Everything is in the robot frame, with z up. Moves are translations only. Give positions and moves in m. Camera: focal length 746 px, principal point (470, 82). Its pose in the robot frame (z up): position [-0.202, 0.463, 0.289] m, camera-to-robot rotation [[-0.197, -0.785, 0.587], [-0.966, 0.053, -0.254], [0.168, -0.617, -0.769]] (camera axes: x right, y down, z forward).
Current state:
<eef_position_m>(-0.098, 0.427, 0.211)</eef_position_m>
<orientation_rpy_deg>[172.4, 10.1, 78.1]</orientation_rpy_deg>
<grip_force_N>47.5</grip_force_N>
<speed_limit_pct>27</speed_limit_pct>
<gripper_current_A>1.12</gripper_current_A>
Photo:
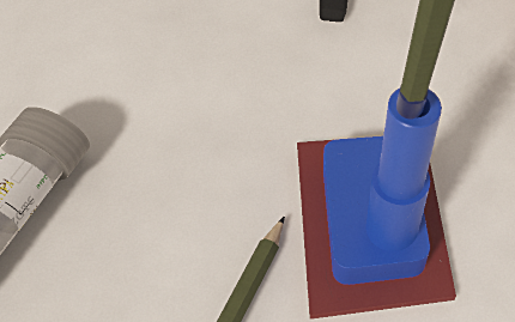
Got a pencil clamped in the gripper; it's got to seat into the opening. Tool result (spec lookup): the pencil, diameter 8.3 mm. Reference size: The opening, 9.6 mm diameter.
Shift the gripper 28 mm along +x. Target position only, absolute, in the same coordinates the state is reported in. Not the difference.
(-0.070, 0.427, 0.211)
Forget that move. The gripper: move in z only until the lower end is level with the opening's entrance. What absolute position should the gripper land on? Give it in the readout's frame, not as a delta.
(-0.098, 0.427, 0.208)
